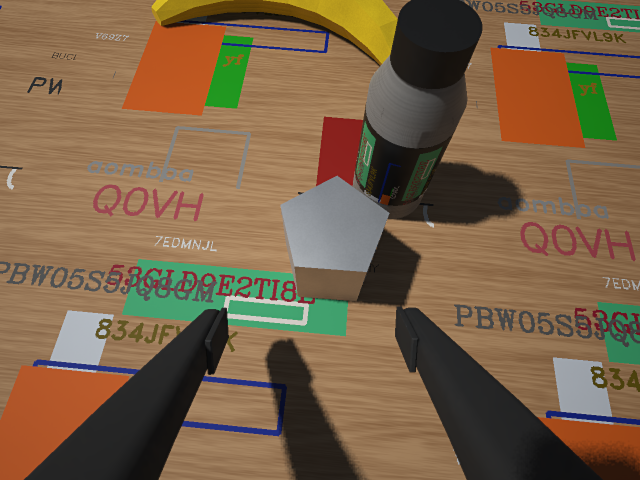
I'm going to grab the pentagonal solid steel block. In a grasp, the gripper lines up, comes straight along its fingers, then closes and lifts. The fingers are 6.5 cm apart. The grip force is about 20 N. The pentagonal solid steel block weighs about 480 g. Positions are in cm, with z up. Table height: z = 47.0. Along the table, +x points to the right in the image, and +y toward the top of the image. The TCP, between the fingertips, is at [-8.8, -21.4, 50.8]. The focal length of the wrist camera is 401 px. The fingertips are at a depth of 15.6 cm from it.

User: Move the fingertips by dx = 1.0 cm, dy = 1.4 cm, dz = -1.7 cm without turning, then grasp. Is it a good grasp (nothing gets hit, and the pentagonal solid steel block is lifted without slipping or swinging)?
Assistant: No.

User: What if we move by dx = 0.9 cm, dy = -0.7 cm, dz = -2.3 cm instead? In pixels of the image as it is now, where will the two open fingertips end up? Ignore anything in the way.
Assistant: [256, 350] and [406, 348]

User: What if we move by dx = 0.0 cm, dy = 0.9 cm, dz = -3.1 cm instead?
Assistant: [242, 317] and [381, 316]

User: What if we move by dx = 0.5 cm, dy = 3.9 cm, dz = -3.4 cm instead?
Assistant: [257, 261] and [386, 261]
